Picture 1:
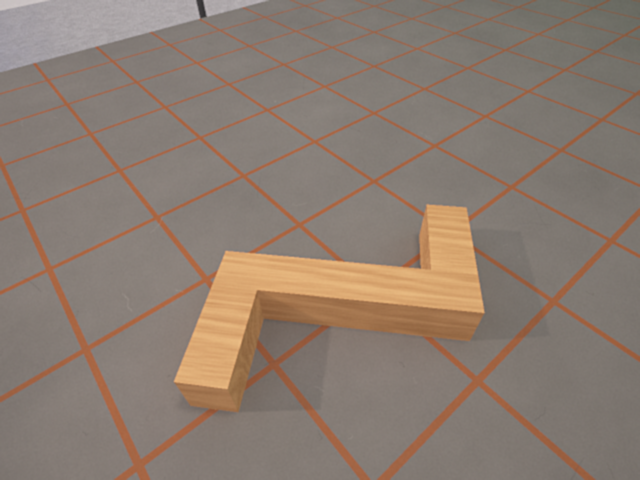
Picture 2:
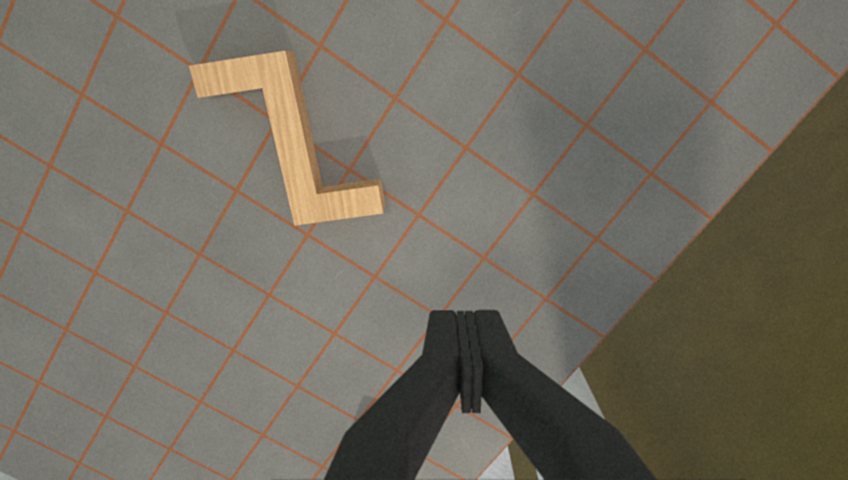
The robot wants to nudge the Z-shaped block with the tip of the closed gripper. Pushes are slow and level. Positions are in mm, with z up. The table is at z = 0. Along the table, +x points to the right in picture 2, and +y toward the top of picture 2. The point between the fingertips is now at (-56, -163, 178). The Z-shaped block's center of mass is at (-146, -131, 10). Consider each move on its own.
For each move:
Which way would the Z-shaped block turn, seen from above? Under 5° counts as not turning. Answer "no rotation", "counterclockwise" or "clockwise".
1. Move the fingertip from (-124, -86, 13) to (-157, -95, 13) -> counterclockwise
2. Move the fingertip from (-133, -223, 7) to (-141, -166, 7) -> no rotation
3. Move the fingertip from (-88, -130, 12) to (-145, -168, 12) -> clockwise
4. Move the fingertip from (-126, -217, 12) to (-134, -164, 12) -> no rotation
